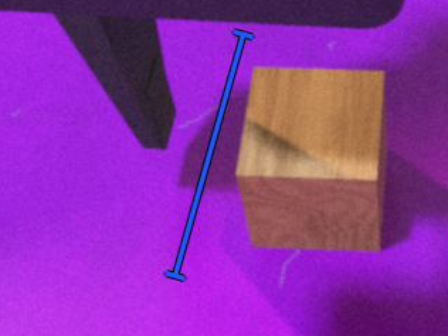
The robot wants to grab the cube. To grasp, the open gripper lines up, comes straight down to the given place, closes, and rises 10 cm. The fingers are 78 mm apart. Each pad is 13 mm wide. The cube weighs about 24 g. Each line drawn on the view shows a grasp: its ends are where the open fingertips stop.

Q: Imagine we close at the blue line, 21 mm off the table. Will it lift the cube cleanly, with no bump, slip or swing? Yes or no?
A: No
